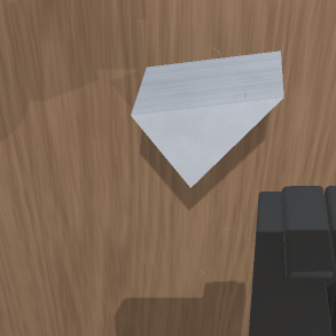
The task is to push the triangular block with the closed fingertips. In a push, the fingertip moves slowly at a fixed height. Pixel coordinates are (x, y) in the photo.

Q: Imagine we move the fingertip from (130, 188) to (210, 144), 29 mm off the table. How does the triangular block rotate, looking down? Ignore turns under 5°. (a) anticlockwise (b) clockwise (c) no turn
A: a
